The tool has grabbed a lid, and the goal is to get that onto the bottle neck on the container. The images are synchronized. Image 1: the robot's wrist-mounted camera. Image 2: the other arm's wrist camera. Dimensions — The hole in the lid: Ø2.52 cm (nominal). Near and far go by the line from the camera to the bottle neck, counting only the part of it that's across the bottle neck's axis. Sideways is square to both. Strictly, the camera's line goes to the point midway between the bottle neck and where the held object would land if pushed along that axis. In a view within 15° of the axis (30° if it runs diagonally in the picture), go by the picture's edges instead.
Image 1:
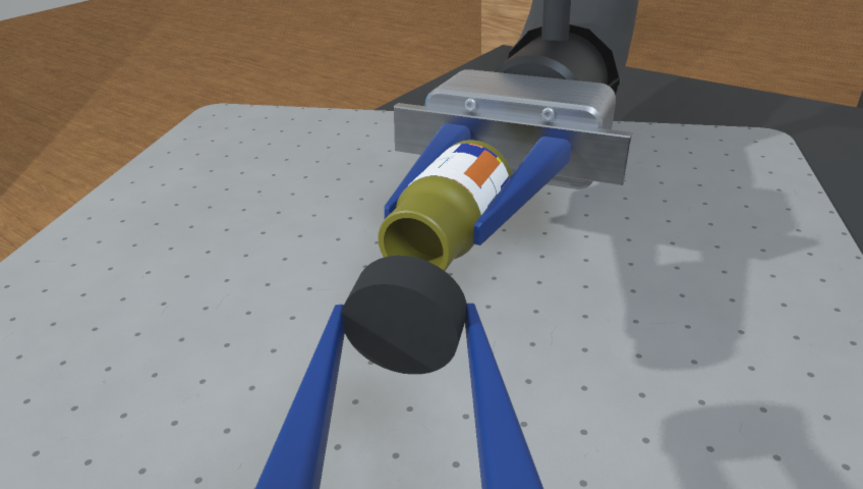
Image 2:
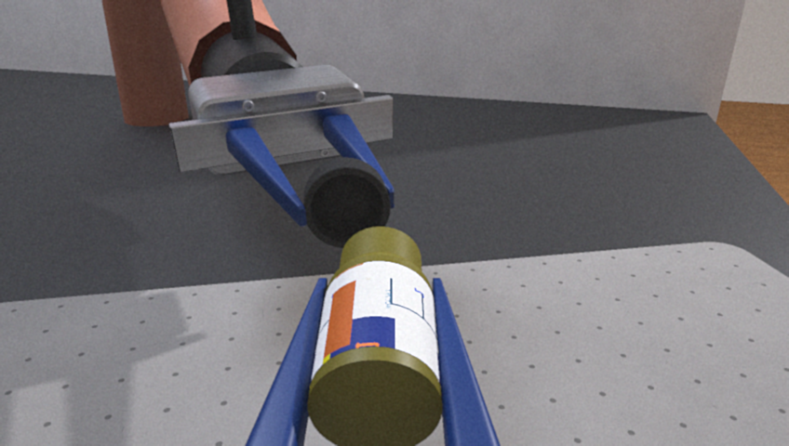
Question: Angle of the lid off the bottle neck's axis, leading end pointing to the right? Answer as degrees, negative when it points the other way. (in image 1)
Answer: -10

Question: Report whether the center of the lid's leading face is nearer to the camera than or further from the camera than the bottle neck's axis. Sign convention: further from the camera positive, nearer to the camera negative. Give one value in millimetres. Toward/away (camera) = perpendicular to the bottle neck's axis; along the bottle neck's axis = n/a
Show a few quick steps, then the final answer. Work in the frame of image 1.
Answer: Image 1: leading end at x=411, y=301, bottle neck at x=412, y=247
Image 2: leading end at x=347, y=209, bottle neck at x=381, y=260
Let g be the gap along the axis, d the offset away from image 1's camera, and s the offset to the right in image 1
s ≈ 9.3 mm
In image 1 it looks 10.8 mm out along the axis: 0.61 g + 0.79 d - 0.03 s = 10.8
In image 2 it looks 17.1 mm out along the axis: 0.56 g - 0.67 d - 0.49 s = 17.1
Solving: g = 28.8 mm, d = -8.2 mm
Answer: -8.2

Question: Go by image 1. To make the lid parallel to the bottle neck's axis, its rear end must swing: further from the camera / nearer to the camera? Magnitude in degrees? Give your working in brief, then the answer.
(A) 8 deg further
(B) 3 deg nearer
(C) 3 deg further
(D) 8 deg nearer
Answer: If it were straight, the lid would be seen about 41° from end-on
It's seen about 44° from end-on
Its rear end leans 44 - 41 = 3° further from the camera, so its leading end points nearer to the camera
Answer: B
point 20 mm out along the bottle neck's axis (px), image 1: x=384, y=279
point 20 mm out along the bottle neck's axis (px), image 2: x=382, y=226
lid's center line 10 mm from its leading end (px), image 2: x=345, y=199
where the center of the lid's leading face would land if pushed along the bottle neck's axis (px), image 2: x=340, y=255
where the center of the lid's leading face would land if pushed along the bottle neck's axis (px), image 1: x=450, y=250

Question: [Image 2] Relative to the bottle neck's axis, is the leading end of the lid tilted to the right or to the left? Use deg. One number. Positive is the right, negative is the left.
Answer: 7

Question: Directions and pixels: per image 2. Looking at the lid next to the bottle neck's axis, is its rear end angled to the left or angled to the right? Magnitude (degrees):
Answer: 7 deg left
